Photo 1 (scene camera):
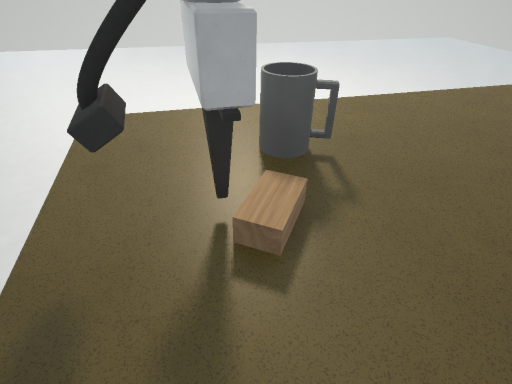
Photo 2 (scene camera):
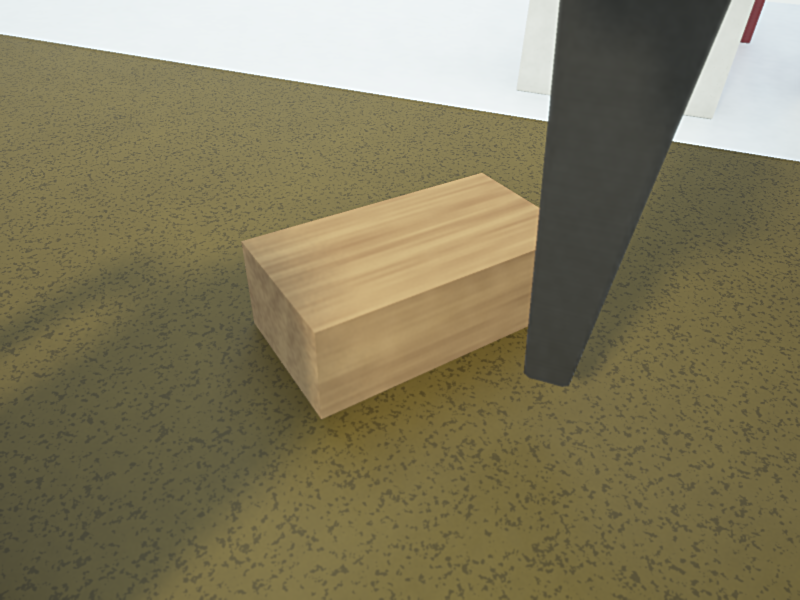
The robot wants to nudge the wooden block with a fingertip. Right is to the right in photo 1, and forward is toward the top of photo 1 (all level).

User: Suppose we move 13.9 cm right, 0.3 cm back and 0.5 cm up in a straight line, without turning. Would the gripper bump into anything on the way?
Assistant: Yes.
